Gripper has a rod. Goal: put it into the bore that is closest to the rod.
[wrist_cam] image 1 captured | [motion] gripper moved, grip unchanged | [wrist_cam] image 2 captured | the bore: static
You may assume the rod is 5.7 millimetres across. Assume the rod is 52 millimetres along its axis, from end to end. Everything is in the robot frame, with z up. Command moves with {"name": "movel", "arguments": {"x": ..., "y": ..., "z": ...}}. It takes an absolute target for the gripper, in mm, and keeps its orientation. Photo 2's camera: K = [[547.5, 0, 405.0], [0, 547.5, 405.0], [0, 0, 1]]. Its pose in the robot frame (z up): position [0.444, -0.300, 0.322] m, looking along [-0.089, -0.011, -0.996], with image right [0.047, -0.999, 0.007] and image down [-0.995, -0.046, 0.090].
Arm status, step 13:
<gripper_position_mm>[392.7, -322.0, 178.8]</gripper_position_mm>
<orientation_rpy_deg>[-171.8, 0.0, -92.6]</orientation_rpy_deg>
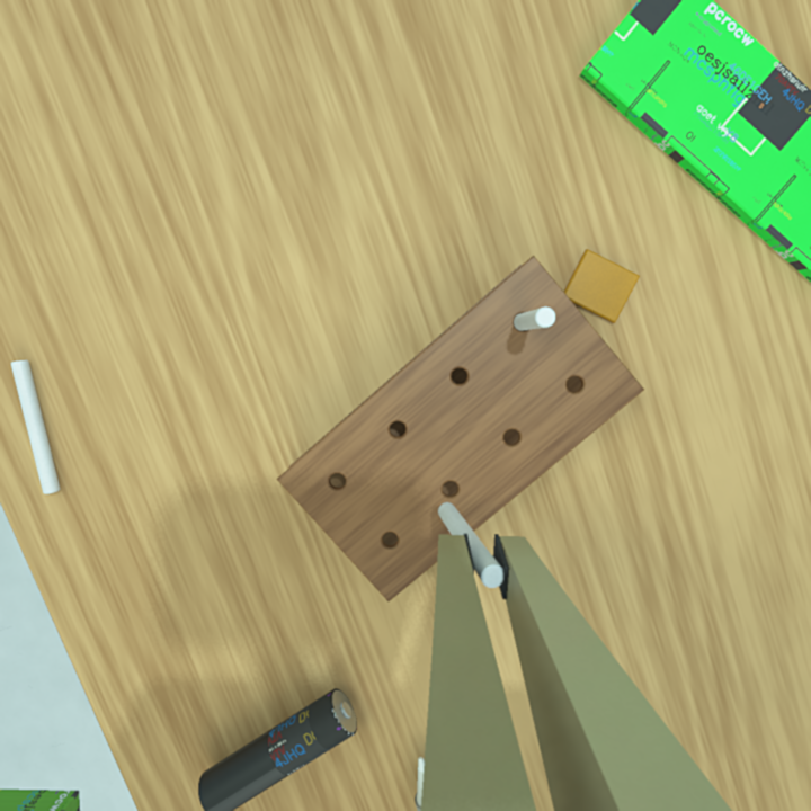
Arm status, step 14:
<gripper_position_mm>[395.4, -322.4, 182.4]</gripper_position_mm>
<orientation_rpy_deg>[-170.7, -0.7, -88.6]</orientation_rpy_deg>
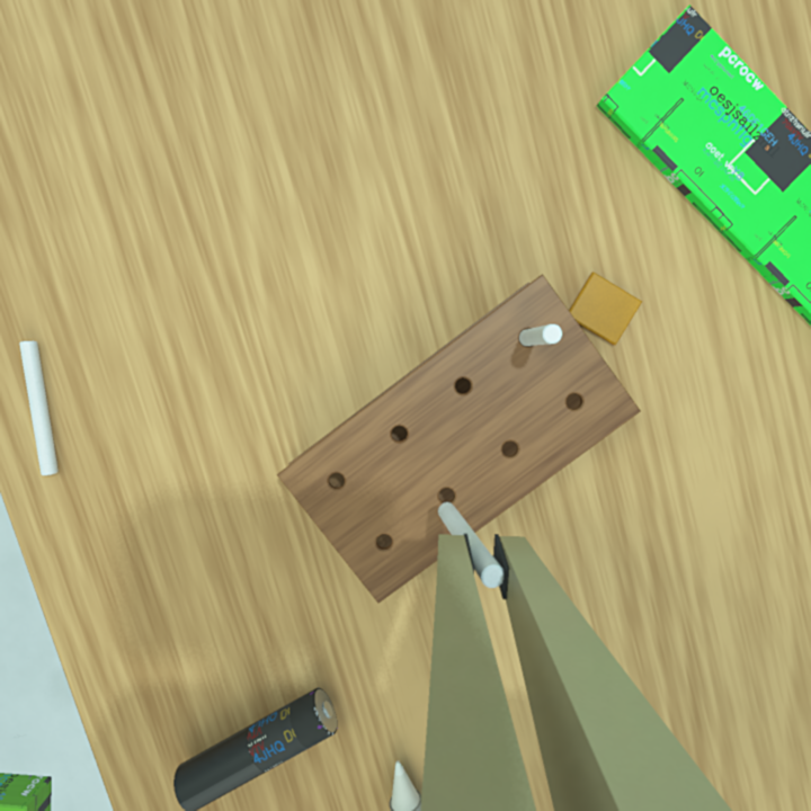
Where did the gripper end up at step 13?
[392.7, -322.0, 178.8]
